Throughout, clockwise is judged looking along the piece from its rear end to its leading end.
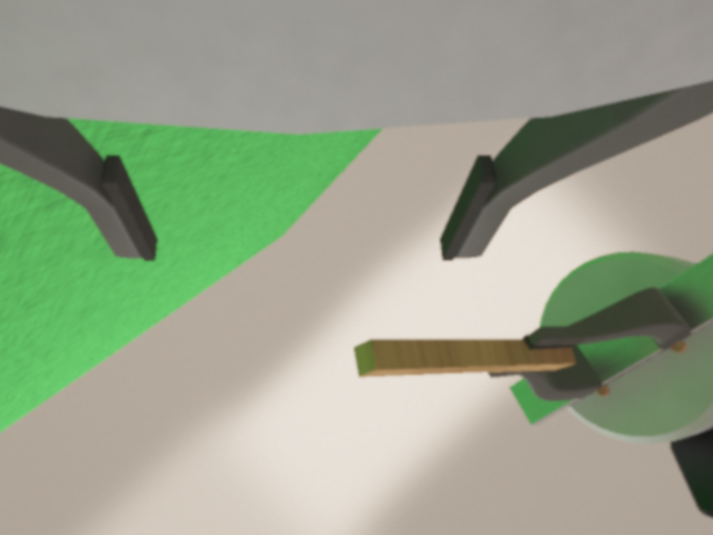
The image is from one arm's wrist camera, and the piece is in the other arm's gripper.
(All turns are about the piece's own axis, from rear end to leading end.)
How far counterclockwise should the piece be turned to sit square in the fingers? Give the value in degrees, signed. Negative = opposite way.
-16
